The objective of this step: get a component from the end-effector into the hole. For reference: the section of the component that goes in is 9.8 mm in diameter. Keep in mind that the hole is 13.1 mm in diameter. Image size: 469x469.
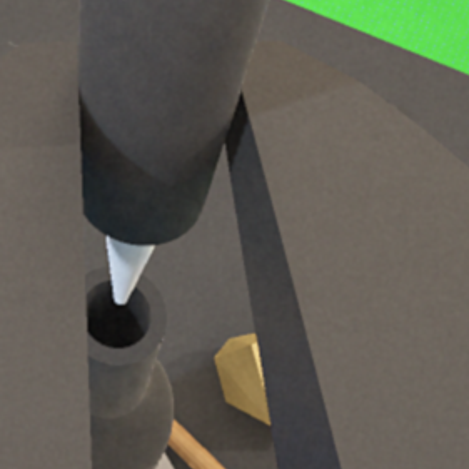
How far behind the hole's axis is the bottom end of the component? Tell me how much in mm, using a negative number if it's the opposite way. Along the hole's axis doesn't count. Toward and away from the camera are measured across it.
-4
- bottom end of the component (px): [120, 298]
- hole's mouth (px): [116, 313]
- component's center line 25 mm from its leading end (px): [132, 226]
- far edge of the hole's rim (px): [121, 280]
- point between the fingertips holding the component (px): [148, 59]
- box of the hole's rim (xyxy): [81, 280, 151, 348]
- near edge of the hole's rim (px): [110, 347]
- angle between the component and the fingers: 90°
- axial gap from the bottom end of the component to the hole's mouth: 17 mm
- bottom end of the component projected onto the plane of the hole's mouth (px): [114, 335]
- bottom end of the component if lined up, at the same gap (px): [122, 274]
